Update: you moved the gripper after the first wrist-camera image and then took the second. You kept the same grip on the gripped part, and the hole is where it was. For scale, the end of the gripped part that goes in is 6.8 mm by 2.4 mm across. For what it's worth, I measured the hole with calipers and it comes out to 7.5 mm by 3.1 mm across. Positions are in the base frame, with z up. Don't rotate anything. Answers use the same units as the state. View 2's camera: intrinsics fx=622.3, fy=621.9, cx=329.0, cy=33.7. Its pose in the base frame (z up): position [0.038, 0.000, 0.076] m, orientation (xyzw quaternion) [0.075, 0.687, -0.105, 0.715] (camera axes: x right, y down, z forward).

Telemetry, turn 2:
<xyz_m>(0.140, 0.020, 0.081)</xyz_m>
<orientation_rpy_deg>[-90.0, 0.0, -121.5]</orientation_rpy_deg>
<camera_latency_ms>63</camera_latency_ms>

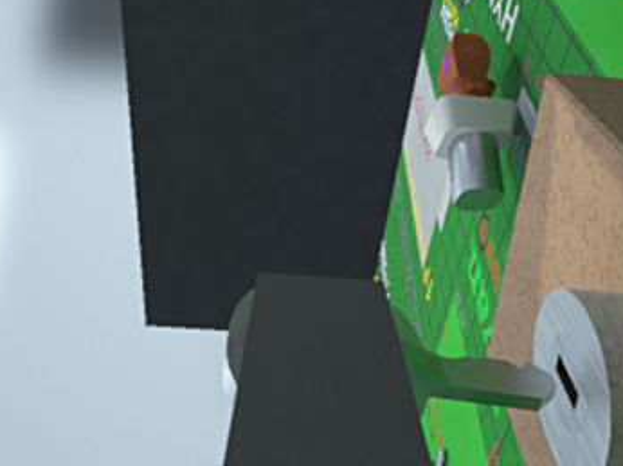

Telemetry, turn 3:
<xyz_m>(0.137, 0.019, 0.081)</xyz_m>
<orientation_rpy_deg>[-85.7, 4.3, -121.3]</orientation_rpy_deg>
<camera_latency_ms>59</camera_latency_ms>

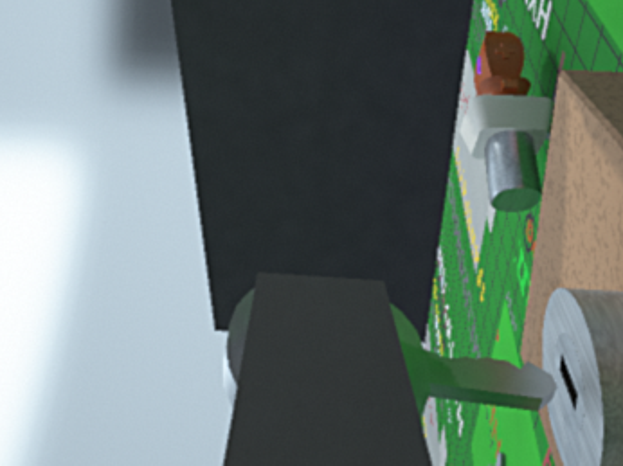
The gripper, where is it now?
(0.137, 0.019, 0.081)
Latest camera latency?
59 ms
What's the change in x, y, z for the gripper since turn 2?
(-0.003, -0.001, 0.000)
